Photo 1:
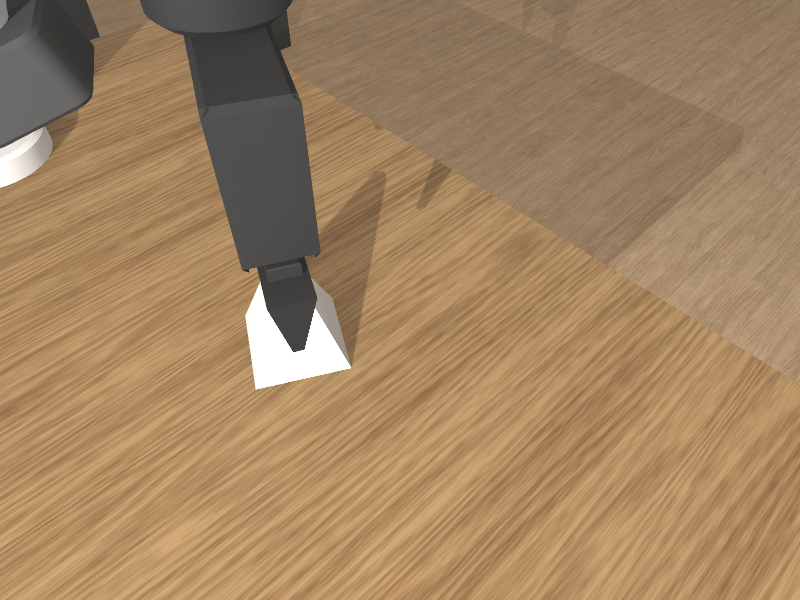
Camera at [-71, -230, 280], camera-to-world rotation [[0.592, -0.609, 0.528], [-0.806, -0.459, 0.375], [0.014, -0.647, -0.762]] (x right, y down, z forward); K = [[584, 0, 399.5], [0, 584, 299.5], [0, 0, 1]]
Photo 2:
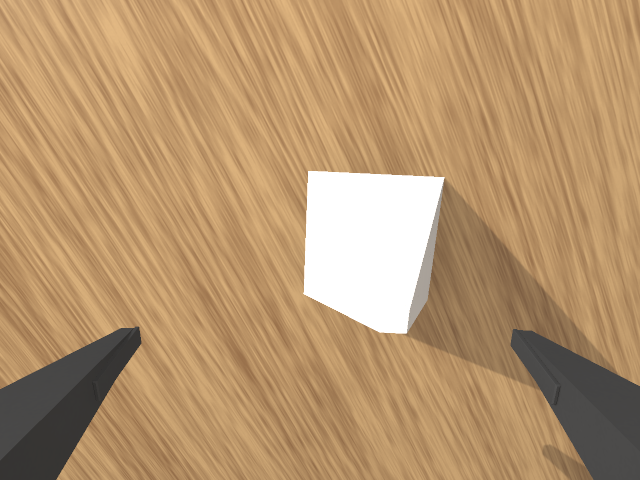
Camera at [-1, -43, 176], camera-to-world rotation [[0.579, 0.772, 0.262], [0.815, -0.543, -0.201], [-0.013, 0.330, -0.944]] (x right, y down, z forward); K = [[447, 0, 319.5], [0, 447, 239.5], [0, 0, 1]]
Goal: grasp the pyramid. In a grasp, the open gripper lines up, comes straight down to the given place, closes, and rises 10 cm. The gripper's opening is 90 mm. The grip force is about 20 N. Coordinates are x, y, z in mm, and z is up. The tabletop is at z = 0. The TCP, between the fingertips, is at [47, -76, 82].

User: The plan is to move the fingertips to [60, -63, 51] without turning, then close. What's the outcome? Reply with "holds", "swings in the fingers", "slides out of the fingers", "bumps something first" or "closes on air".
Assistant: holds

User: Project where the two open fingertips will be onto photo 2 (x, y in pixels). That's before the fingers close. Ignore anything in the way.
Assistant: [241, 291] and [532, 293]

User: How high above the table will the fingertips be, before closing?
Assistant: 51 mm

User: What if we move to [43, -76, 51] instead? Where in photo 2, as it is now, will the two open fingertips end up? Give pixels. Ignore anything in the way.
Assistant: [172, 273] and [466, 275]

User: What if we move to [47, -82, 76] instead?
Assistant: [131, 335] and [480, 337]
